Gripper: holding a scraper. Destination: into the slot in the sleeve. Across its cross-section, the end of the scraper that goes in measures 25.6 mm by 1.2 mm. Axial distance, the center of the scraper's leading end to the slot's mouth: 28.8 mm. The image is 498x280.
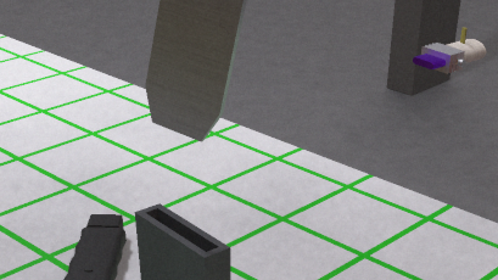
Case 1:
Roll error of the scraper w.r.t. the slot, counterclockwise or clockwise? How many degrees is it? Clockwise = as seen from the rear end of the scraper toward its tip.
10° counterclockwise
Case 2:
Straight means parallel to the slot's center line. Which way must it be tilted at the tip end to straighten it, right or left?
right
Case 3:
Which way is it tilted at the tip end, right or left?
left
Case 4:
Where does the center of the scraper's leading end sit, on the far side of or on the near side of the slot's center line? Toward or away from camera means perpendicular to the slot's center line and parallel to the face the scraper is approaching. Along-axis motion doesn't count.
near side
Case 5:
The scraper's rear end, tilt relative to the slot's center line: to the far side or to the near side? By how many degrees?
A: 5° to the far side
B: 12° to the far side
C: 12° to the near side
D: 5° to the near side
B
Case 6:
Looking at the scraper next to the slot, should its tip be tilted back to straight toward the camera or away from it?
Its tip should be tilted back away from the camera.
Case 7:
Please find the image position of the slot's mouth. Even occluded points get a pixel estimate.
(180, 229)
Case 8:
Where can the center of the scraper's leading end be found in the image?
(176, 131)
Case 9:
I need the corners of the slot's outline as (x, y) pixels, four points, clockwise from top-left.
(145, 212), (157, 208), (219, 246), (206, 252)
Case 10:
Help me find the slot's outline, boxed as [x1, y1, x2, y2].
[145, 208, 219, 252]
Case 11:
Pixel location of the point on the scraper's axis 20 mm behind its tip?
(192, 50)
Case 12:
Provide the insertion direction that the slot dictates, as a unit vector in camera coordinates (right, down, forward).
[-0.01, 0.80, 0.60]
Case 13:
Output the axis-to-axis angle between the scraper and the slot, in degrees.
18
